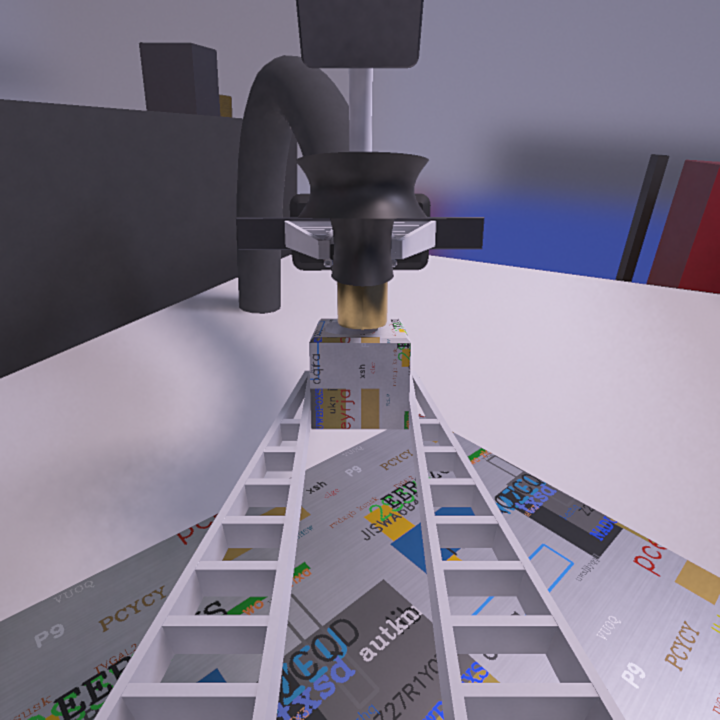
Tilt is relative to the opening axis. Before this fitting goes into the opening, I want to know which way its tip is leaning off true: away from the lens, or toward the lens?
Away from the lens
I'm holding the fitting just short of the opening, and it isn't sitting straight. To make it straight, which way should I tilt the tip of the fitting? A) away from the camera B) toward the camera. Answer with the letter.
B
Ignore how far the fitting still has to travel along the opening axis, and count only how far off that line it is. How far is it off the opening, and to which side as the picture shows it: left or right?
3.6 mm to the right
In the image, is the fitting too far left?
No
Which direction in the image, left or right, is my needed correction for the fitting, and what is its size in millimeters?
Left, 3.6 mm
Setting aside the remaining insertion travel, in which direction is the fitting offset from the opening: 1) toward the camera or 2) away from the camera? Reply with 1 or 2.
1
